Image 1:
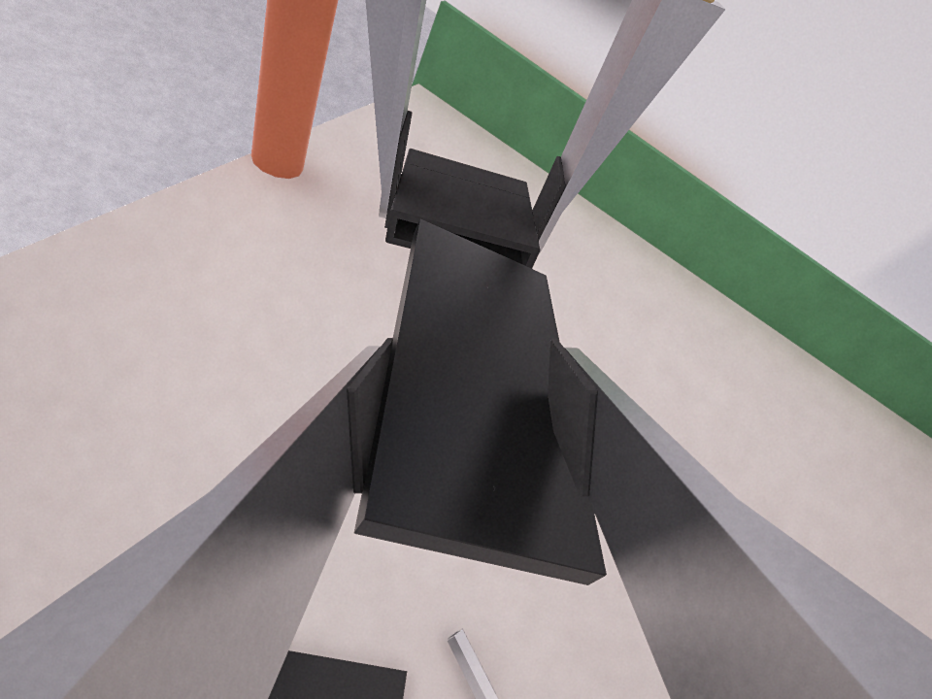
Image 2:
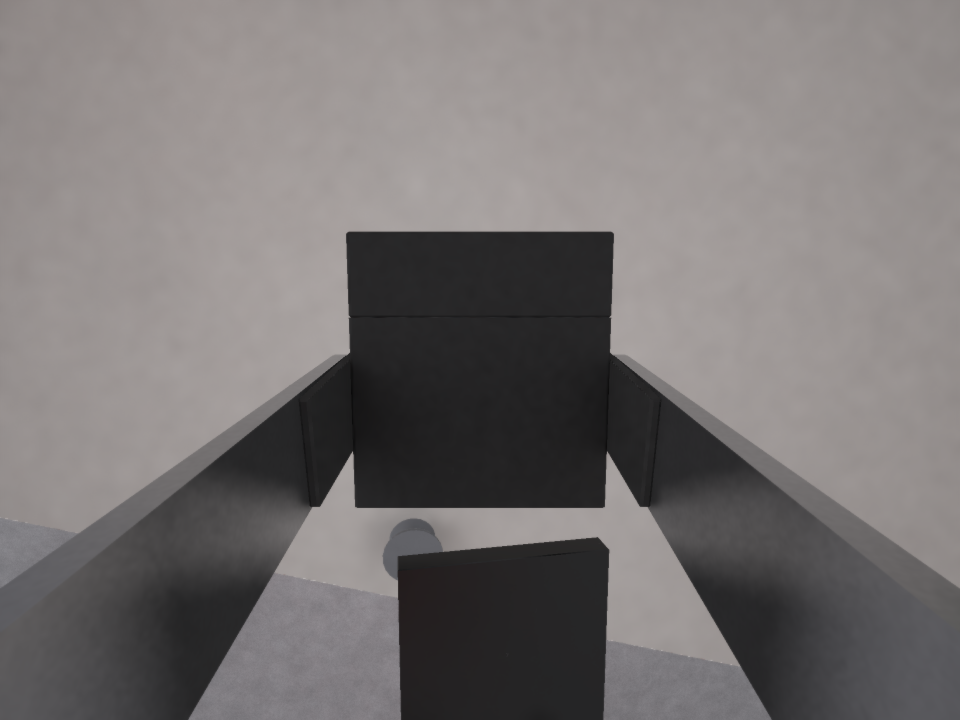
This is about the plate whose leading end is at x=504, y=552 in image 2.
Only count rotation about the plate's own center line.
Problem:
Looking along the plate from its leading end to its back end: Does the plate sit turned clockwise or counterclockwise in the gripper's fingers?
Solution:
counterclockwise
